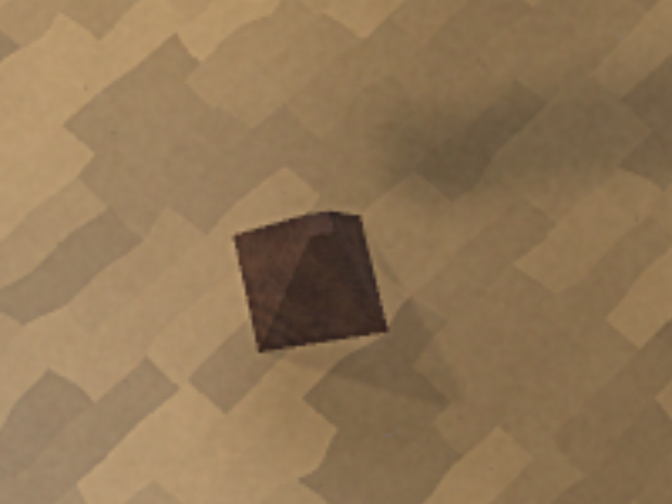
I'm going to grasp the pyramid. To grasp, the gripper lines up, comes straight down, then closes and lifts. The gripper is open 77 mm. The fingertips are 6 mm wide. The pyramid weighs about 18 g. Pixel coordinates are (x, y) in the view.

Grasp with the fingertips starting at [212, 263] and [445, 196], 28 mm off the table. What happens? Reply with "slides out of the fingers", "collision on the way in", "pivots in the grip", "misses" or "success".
success
